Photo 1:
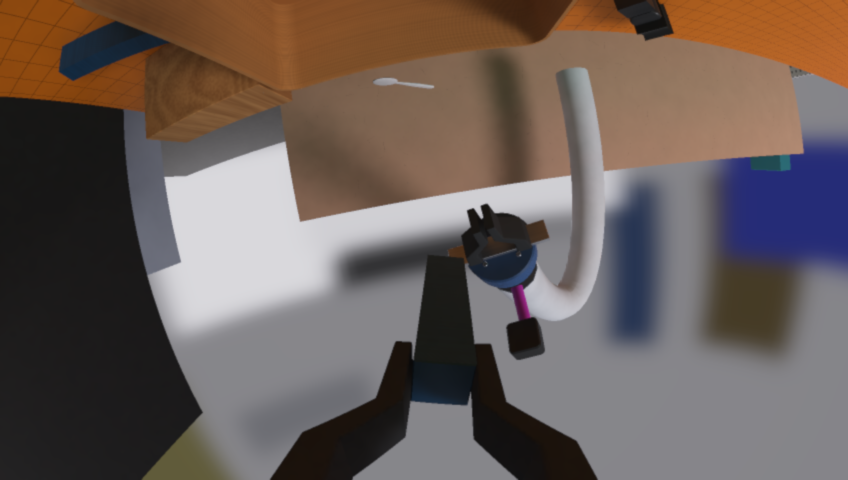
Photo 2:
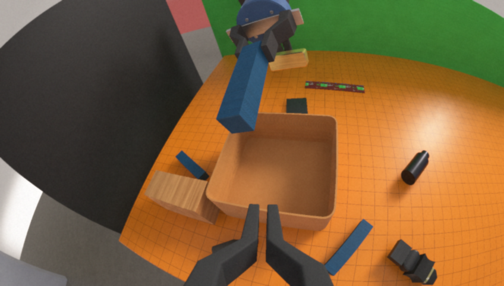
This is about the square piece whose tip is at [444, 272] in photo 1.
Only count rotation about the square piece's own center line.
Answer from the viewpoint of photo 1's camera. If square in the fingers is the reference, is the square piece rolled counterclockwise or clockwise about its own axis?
clockwise
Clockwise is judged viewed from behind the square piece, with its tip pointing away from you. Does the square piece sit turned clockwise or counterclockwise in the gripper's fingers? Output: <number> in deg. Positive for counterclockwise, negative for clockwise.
-4
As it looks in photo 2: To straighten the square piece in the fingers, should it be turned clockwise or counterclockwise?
clockwise
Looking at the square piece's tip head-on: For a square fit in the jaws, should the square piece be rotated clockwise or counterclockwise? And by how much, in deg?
clockwise, 4°
